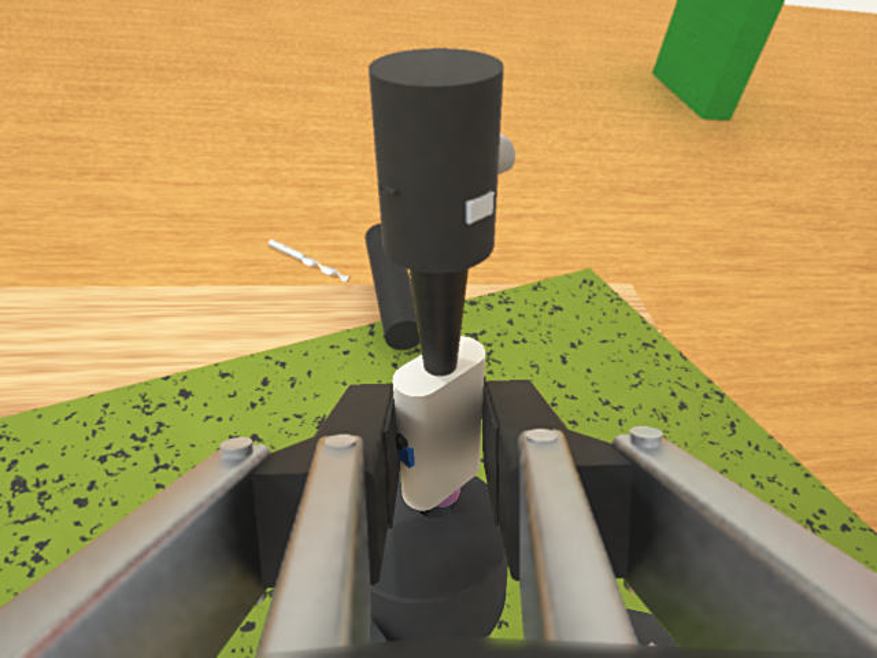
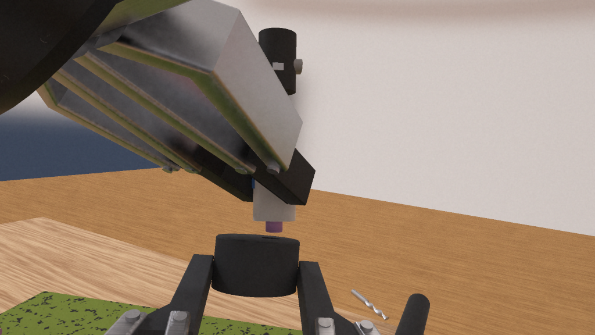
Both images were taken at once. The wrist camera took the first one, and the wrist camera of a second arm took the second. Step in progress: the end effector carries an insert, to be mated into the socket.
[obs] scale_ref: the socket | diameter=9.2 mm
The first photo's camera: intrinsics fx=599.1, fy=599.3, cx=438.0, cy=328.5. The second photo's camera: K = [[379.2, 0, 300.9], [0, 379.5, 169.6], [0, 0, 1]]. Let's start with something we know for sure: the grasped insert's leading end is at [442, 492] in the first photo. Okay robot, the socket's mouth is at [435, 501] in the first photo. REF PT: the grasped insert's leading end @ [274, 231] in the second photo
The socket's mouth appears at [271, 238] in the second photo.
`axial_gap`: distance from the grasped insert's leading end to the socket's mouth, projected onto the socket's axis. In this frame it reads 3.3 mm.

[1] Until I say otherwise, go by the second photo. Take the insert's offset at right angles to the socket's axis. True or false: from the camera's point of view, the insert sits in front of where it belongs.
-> True
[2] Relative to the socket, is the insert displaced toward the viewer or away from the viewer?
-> Toward the viewer
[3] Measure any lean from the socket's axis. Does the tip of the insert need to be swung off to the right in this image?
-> No.
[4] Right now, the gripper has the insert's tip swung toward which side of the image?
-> Right
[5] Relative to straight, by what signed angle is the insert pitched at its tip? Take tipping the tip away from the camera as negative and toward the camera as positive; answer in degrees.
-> -5°
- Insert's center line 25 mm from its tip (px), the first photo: [440, 418]
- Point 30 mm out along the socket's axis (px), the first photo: [432, 401]
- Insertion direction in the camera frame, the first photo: [0.02, 0.85, 0.53]
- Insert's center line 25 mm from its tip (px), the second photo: [275, 178]
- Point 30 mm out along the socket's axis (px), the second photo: [276, 175]
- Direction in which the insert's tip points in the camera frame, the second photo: [-0.02, 1.00, -0.01]
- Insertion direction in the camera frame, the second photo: [-0.08, 0.99, -0.10]
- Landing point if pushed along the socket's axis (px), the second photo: [273, 238]
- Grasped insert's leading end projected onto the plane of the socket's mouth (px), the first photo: [442, 502]
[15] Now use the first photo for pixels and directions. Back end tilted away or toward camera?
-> toward
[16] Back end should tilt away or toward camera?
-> away
